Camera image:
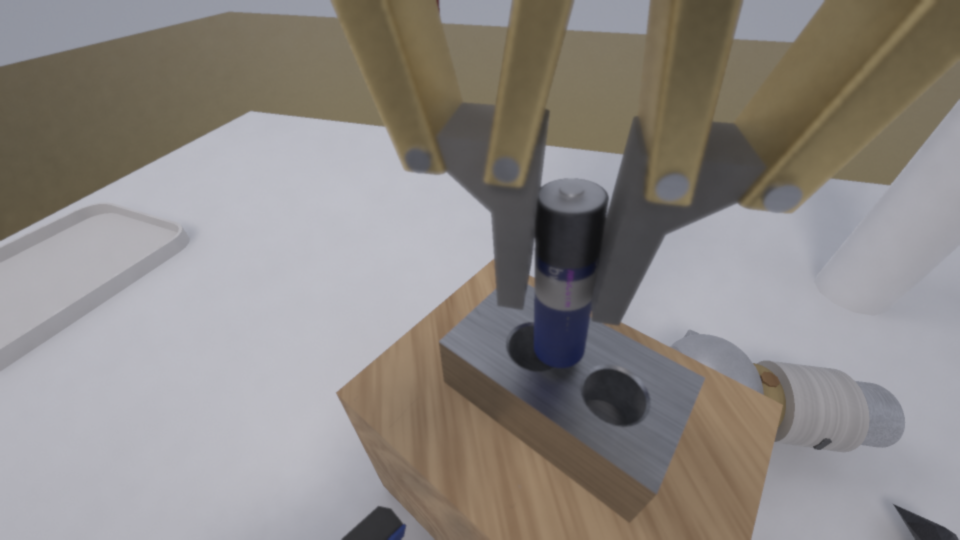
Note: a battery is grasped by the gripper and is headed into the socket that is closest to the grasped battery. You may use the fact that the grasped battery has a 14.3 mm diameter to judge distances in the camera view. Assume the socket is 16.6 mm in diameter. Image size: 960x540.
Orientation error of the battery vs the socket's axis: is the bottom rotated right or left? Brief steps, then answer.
Bottom at (559, 347)
50 mm back along its center line: (571, 194)
If it were straight, that would be at (594, 196)
The difference has a component of 22.5 px left
At about 5.19 px/mm, that's 22.5 / 5.19 = 4.3 mm
Its back end leans asin(4.3 / 50) = 5° that way, so its bottom points right
So: right

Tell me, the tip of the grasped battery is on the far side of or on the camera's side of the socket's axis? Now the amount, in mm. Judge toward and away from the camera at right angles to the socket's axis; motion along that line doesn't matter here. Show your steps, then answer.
Bottom at (559, 347), socket at (536, 345)
Gap along the axis ≈ 3.5 mm
Pushed straight in, it lands at (557, 354)
Its miss has a component of 3.8 px towards the camera
Scale that way ≈ 2.77 px/mm
Offset = 3.8 / 2.77 = 1.4 mm
So: 1.4 mm to the camera's side
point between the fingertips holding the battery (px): (559, 289)
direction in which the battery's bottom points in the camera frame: [0.09, 0.74, 0.66]
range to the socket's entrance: 11.7 cm
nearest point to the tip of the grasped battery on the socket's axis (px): (537, 338)
